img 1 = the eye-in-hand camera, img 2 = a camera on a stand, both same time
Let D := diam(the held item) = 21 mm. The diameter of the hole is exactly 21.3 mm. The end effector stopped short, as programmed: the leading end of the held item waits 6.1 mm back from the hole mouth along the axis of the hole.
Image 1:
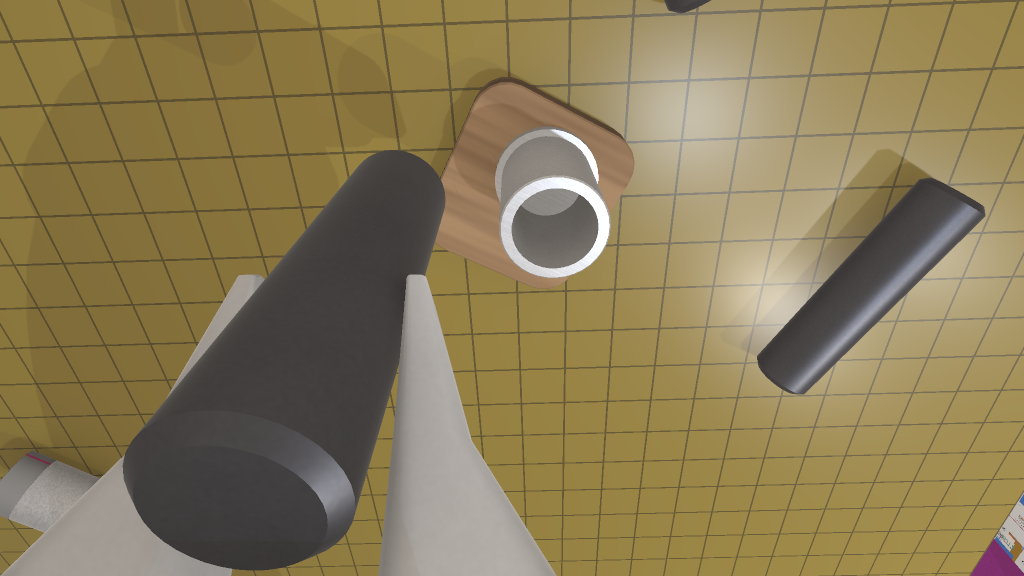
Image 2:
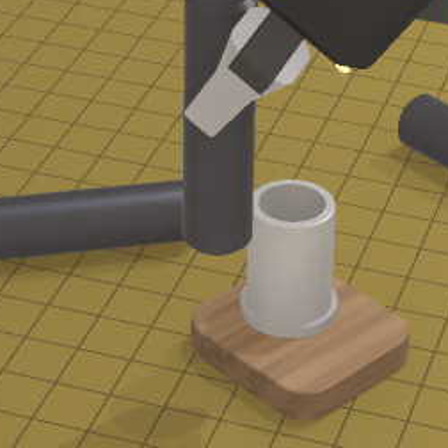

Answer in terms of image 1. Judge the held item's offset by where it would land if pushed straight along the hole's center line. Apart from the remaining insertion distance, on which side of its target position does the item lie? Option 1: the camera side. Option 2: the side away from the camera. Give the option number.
1

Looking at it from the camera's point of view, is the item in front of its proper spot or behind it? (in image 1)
front

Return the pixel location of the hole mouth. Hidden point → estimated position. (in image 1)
(554, 229)

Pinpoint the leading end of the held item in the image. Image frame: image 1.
(399, 194)

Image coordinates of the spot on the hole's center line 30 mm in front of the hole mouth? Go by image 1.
(565, 291)

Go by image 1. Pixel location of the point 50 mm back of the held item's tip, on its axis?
(336, 314)

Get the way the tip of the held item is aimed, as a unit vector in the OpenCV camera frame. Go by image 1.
[0.00, -0.50, 0.87]

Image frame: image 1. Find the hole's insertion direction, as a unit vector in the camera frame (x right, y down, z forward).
[0.00, -0.50, 0.87]

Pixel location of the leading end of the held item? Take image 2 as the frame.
(217, 239)

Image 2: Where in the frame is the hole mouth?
(292, 202)

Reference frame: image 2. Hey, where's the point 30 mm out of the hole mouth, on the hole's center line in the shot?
(294, 120)

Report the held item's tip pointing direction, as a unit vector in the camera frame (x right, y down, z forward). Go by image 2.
[-0.03, 0.92, 0.39]

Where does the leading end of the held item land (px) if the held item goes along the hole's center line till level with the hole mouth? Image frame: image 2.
(217, 256)

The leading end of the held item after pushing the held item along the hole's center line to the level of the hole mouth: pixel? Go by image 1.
(404, 184)

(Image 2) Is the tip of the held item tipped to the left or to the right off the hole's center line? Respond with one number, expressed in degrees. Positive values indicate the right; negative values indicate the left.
0

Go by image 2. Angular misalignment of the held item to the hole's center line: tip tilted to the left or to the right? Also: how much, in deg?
0 degrees
